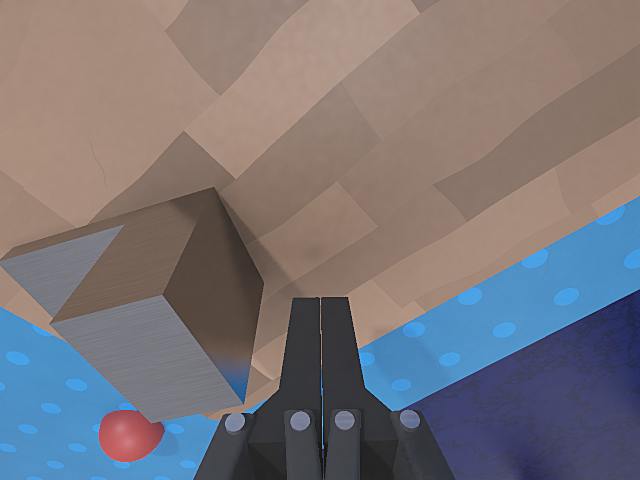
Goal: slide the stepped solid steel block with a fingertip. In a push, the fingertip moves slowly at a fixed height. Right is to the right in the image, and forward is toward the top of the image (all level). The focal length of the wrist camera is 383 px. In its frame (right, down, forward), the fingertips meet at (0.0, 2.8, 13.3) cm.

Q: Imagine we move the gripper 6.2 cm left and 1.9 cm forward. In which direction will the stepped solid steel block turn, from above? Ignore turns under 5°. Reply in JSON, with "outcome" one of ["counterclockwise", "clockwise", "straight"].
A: {"outcome": "counterclockwise"}
